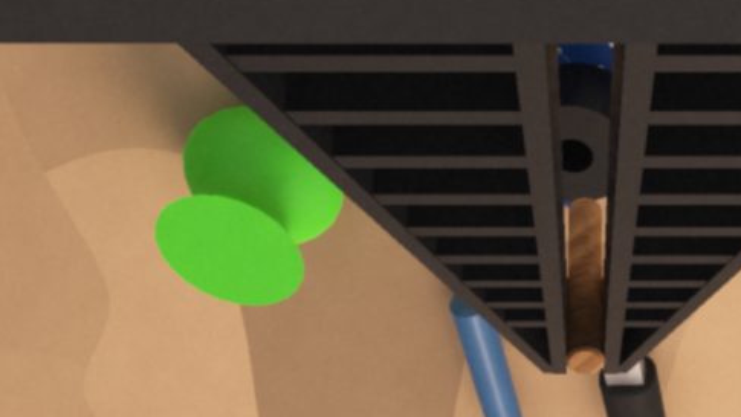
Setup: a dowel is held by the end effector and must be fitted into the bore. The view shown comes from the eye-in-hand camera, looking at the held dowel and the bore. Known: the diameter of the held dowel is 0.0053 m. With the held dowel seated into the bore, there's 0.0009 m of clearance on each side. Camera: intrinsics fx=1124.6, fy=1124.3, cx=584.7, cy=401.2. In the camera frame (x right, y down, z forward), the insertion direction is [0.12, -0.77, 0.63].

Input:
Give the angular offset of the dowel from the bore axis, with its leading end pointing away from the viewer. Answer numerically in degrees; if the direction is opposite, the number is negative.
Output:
5

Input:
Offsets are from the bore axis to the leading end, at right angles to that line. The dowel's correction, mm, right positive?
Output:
-3.6 mm

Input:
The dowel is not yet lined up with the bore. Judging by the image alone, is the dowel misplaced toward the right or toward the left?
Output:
Toward the right

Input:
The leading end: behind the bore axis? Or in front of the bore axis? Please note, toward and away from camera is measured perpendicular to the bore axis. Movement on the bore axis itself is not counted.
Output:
in front

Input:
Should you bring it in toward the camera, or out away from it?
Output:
Out away from it

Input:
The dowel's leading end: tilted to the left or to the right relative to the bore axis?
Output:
left

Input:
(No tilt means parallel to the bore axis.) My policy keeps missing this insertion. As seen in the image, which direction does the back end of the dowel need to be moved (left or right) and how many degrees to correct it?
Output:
Left, 6 degrees

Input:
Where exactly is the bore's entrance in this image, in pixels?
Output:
(572, 156)

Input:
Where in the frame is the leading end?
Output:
(585, 209)

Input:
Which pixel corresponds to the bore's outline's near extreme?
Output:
(575, 139)

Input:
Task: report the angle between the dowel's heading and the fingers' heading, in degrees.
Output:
60 degrees

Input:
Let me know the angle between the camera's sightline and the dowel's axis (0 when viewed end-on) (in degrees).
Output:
37 degrees

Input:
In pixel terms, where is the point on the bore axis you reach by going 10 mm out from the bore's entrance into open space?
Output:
(564, 195)

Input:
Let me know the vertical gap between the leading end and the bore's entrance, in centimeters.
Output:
1.46 cm

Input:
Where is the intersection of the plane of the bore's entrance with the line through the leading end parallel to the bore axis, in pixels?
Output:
(595, 151)
